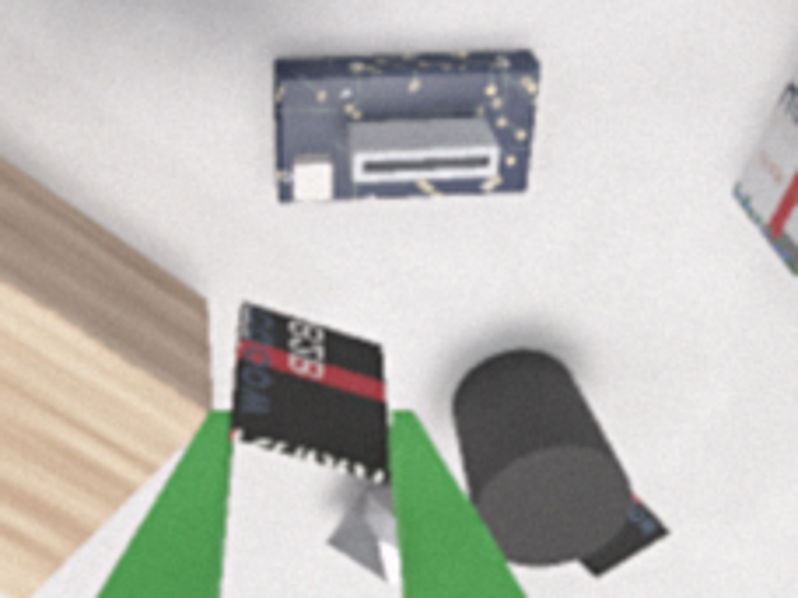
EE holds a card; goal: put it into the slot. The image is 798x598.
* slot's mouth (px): (426, 165)
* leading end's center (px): (311, 326)
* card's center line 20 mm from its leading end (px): (311, 404)
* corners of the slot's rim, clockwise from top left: (362, 161), (490, 156), (489, 168), (362, 174)
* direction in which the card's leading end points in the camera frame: [0.00, -0.65, 0.76]
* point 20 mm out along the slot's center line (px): (444, 214)
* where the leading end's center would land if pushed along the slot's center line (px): (287, 184)
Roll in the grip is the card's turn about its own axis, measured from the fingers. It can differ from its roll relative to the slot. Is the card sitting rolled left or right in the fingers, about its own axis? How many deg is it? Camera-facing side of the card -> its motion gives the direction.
right, 21°
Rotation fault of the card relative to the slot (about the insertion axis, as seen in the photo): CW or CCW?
CW
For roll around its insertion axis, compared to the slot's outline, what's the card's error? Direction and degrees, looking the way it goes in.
Clockwise 21°
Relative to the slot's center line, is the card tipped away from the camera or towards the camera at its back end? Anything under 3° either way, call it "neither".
neither
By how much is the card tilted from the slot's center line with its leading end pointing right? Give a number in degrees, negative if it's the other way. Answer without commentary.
6
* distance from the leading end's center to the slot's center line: 26.7 mm
